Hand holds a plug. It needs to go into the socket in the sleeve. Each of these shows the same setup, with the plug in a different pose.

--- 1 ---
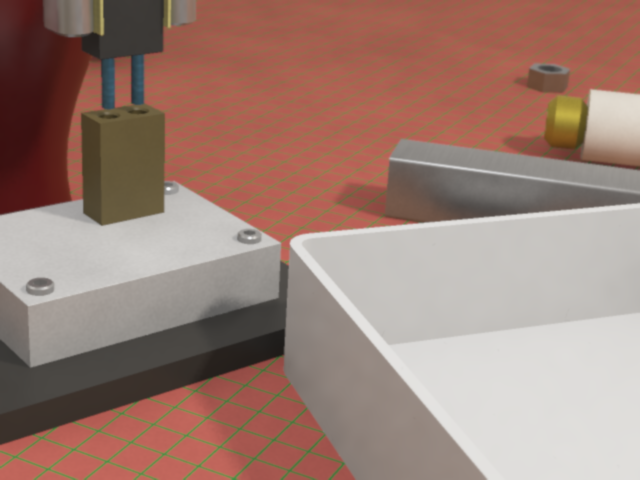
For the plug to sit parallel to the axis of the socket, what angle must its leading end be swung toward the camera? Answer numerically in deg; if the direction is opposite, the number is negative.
0.0

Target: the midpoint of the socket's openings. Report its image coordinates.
(123, 113)

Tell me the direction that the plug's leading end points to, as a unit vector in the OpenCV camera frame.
[-0.06, 0.92, 0.39]

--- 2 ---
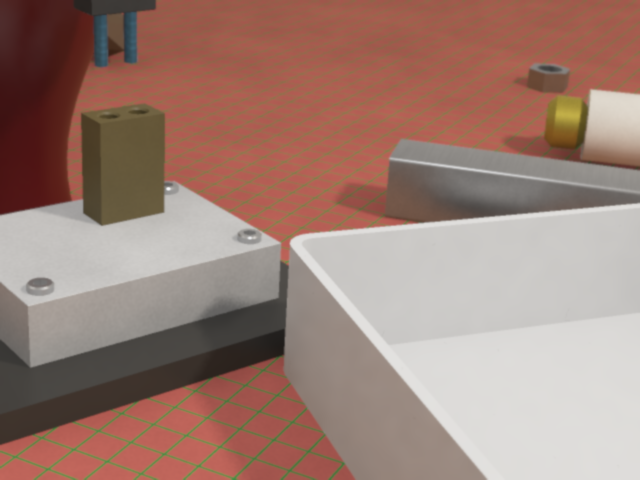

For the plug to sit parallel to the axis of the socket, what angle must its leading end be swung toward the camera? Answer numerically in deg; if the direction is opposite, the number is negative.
0.2

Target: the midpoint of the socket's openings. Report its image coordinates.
(123, 113)

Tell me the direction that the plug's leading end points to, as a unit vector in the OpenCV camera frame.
[-0.05, 0.92, 0.39]

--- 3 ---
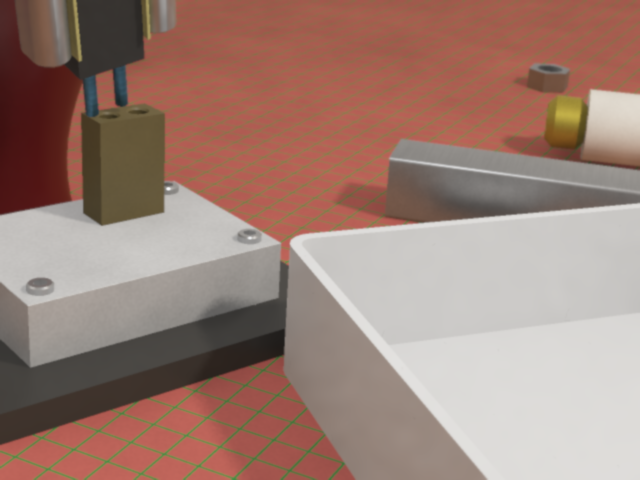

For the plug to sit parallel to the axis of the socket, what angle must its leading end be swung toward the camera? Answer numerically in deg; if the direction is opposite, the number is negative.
17.0

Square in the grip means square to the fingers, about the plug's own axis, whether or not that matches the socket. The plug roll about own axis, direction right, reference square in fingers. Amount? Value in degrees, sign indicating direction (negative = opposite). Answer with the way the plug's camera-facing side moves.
0.0

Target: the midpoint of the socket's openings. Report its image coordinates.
(123, 113)

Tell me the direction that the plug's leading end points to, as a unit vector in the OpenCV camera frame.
[-0.05, 0.76, 0.64]

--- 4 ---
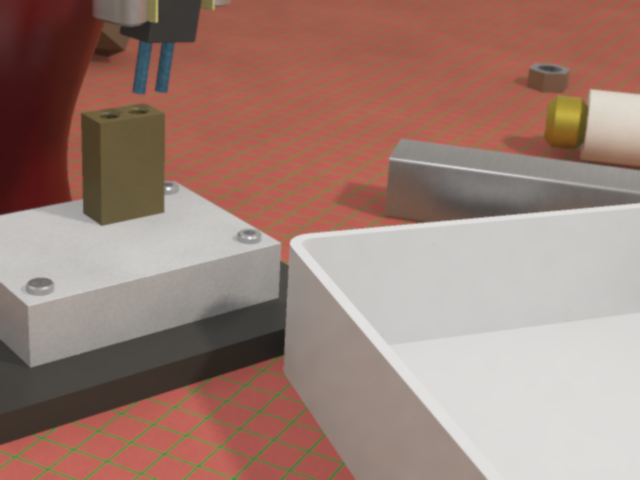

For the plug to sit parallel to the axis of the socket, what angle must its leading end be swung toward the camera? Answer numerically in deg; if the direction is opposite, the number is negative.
-4.5

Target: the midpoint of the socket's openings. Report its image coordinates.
(123, 113)

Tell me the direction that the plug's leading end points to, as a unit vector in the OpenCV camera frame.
[-0.19, 0.94, 0.29]

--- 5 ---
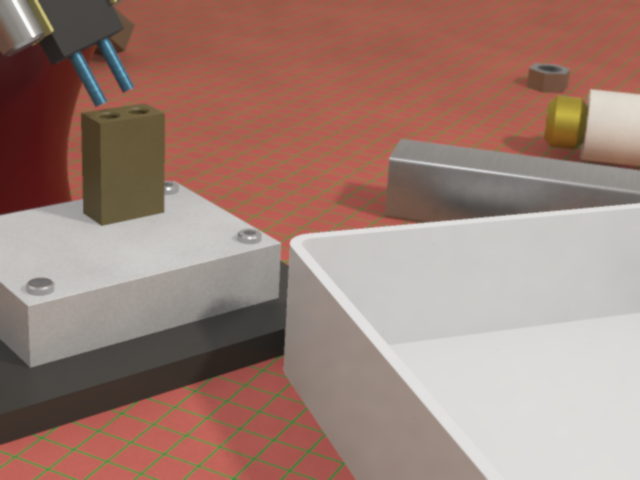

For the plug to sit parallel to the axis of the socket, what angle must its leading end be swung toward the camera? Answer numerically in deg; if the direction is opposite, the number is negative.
-16.1

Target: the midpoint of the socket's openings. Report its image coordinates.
(123, 113)

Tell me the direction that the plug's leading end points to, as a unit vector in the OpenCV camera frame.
[0.45, 0.87, 0.19]

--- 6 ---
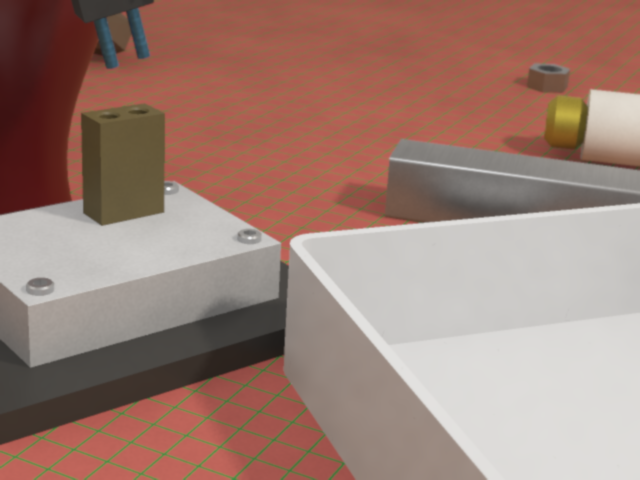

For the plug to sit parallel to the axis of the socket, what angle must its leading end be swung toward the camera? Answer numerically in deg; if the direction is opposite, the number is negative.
4.7

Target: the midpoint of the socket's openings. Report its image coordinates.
(123, 113)

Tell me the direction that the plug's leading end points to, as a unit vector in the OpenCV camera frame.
[0.16, 0.86, 0.49]

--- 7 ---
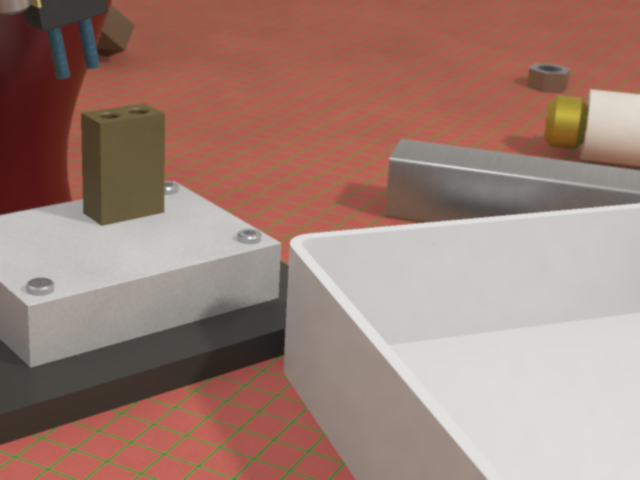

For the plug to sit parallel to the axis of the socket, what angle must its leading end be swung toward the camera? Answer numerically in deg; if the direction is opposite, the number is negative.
4.7

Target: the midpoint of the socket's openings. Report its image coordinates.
(123, 113)

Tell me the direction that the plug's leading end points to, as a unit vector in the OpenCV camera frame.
[0.08, 0.87, 0.48]

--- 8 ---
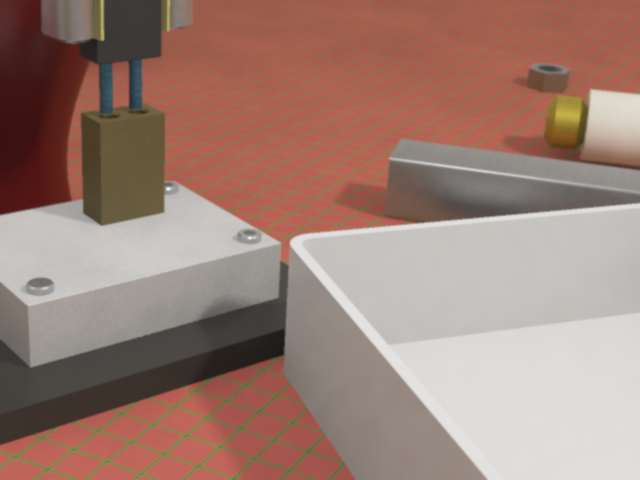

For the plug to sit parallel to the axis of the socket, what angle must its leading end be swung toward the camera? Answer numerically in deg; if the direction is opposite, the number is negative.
0.0

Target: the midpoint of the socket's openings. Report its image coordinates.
(123, 113)

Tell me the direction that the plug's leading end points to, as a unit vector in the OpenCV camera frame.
[-0.06, 0.92, 0.39]
